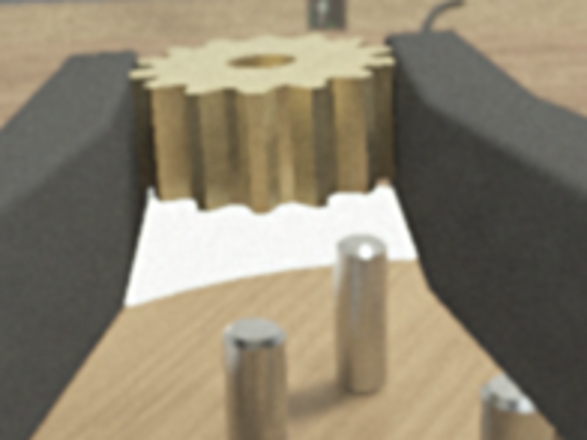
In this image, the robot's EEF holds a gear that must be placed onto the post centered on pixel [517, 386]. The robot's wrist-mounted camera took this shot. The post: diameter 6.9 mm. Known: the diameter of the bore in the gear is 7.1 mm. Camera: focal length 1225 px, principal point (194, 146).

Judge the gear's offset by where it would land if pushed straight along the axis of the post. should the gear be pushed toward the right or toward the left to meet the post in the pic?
toward the right
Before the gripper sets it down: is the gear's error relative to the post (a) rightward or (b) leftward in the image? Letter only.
b
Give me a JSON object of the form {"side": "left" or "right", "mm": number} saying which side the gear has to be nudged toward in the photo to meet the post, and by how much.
{"side": "right", "mm": 25}
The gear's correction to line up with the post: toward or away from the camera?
Toward
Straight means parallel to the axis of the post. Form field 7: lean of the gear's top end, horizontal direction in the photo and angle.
Left, 2°
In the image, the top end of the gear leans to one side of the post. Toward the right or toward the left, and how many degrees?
Toward the left, 2°
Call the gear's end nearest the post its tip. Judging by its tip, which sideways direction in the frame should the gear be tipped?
Left
